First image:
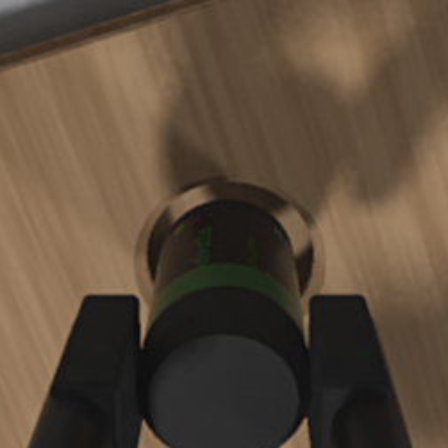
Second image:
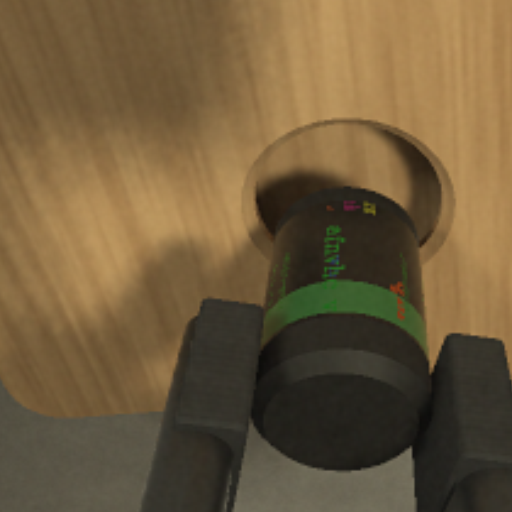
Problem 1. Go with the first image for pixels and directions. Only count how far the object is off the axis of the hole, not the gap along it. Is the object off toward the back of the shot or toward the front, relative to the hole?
Toward the front
